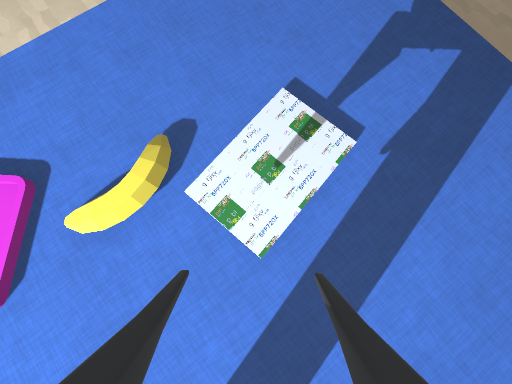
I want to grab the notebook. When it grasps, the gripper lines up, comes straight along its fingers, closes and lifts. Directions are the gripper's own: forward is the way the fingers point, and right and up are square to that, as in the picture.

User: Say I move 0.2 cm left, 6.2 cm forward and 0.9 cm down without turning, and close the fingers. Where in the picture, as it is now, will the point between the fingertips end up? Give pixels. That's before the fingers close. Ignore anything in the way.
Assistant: [250, 248]

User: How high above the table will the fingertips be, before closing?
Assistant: 0.5 cm

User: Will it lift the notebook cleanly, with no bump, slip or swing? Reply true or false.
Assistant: false
